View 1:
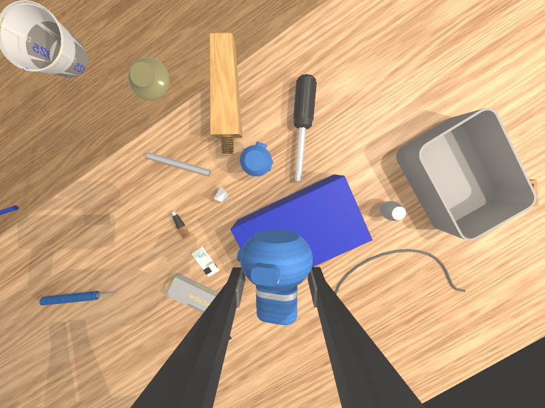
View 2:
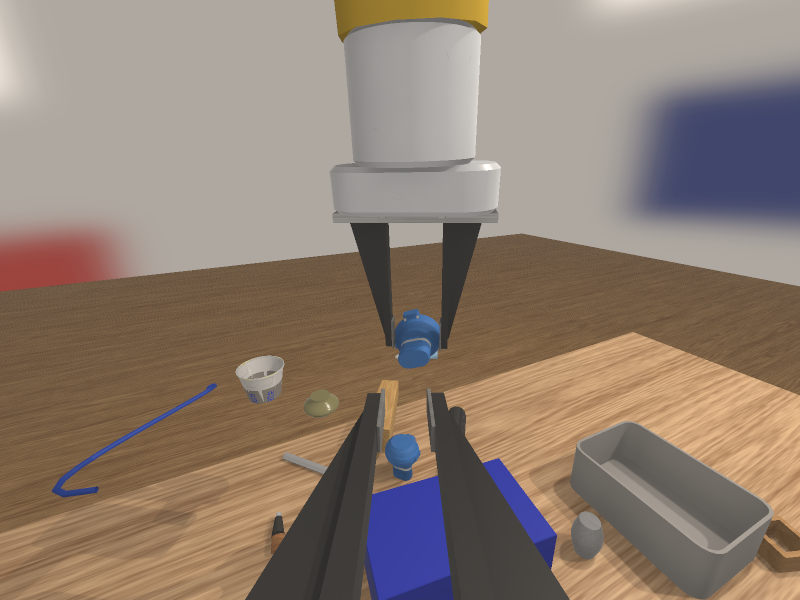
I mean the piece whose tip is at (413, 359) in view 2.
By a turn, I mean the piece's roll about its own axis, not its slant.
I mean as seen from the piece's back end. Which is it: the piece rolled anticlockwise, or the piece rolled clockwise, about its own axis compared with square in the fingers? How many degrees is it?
clockwise, 15°
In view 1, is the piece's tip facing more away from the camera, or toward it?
away
